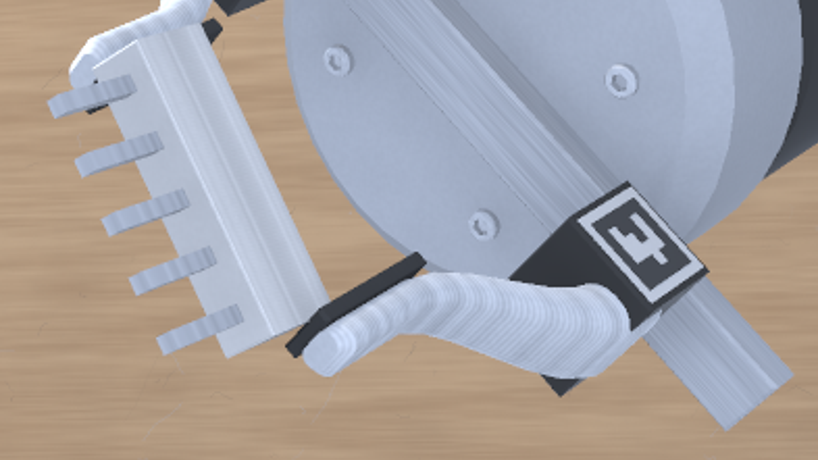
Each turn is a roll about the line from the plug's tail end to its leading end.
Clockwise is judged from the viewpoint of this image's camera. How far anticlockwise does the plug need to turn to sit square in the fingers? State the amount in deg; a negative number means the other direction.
16.5
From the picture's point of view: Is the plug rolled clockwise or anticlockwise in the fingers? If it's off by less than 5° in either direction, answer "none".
clockwise
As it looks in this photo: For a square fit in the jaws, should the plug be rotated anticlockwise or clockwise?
anticlockwise
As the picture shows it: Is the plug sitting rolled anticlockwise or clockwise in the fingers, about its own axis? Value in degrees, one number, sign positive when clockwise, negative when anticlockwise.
16.5
